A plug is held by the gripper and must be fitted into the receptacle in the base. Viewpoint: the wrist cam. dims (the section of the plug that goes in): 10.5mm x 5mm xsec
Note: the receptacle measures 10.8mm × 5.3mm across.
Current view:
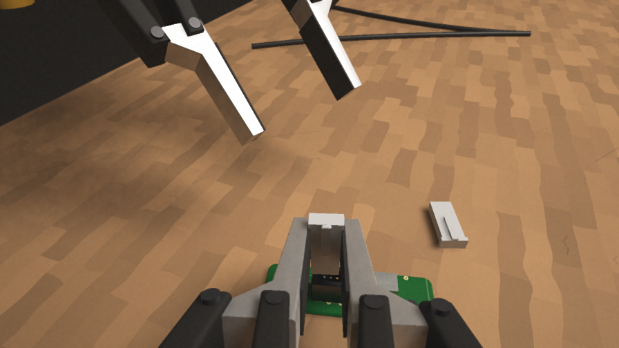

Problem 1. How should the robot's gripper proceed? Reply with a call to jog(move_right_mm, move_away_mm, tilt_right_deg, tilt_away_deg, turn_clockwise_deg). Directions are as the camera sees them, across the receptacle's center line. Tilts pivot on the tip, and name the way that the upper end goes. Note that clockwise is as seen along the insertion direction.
jog(2.4, 1.0, 0, -2, 4)
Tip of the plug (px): (324, 269)
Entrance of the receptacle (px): (330, 275)
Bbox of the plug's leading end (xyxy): [310, 263, 338, 275]
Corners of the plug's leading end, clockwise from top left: (311, 263), (338, 264), (338, 275), (310, 274)
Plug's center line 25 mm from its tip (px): (326, 222)
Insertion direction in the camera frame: [0.01, 0.78, 0.63]
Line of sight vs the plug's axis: 38°
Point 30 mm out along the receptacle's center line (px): (333, 222)
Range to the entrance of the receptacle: 14.6 cm
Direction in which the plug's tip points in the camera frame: [0.01, 0.80, 0.60]
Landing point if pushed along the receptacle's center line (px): (324, 277)
